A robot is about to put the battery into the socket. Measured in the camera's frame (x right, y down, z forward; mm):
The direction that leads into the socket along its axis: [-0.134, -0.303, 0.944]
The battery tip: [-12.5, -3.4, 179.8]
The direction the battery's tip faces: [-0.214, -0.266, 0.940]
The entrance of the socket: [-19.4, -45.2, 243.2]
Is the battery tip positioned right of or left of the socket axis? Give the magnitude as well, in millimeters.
Left, 2.9 mm
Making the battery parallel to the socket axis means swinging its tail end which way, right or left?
Left
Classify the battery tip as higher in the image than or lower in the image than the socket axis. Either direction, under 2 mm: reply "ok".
Lower
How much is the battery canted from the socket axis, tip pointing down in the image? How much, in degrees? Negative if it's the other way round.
2
